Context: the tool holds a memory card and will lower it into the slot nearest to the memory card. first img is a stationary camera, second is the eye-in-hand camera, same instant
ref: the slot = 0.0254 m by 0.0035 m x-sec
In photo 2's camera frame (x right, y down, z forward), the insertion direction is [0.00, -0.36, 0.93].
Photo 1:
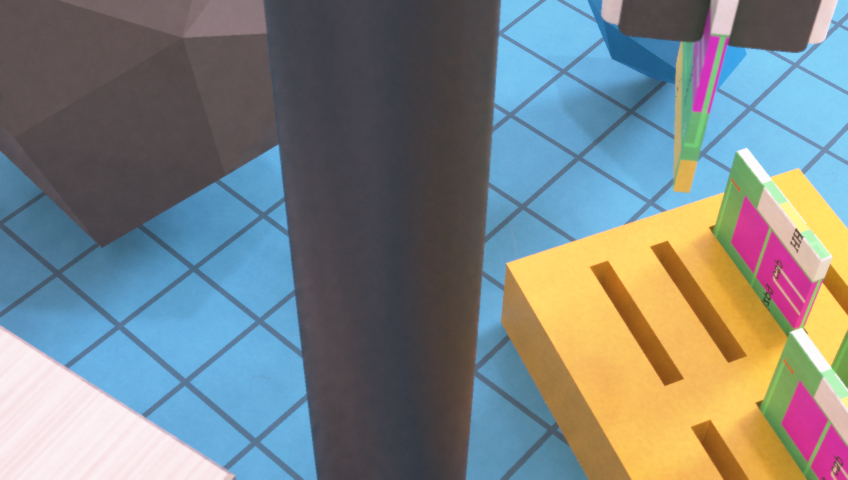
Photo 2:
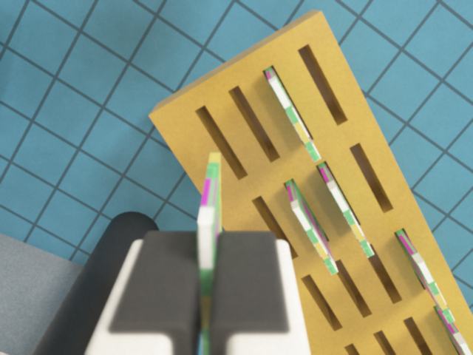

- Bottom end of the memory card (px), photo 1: (682, 126)
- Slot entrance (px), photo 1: (635, 320)
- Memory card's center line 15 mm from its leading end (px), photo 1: (701, 42)
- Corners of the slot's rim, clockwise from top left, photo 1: (589, 266), (608, 260), (684, 379), (664, 386)
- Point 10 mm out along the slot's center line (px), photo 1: (644, 283)
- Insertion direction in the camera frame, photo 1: [-0.01, 0.63, 0.77]
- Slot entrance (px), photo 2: (222, 143)
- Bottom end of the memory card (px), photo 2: (216, 206)
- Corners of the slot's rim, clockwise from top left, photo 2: (194, 111), (204, 105), (248, 175), (238, 180)
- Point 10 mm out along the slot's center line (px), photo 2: (221, 154)
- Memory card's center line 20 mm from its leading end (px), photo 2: (211, 254)
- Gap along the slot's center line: 44.7 mm
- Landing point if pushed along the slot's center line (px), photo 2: (222, 144)
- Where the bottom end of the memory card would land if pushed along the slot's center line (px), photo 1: (636, 322)
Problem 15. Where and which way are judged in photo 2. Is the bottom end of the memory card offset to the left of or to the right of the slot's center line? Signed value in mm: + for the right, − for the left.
0.2
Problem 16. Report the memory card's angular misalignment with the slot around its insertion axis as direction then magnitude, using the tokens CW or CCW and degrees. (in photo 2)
CW 31
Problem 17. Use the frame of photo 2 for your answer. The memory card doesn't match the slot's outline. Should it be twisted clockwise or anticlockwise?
anticlockwise
